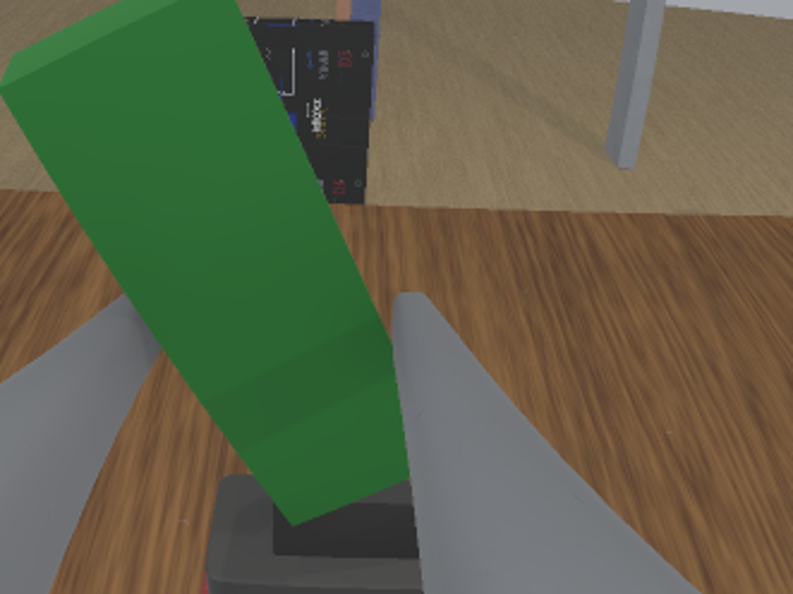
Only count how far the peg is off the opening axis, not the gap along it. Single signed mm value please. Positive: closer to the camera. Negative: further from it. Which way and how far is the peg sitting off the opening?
-8.1

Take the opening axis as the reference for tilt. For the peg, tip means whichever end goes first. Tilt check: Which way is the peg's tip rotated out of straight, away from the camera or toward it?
The tip is rotated 7° away from the camera.

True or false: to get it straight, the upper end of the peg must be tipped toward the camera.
False

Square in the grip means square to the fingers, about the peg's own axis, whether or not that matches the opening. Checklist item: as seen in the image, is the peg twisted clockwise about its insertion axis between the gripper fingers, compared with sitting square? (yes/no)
No

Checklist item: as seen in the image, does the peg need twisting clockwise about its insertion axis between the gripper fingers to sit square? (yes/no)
Yes

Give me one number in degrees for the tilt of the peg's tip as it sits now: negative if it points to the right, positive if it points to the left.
-22°

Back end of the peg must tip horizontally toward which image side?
Right

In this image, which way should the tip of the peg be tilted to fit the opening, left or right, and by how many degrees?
Left, 22 degrees

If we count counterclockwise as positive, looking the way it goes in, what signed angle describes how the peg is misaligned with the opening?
13°
